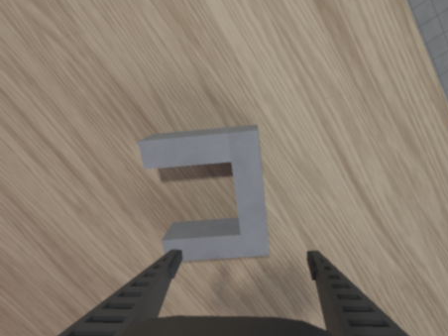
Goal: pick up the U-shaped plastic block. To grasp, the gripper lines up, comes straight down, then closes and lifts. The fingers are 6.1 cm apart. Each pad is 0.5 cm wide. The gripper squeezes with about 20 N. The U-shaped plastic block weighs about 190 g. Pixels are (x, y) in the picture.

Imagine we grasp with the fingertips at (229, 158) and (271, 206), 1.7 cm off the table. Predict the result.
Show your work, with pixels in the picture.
Way in: a finger hits the U-shaped plastic block at (228, 160).
Answer: A finger hits the U-shaped plastic block on the way in.
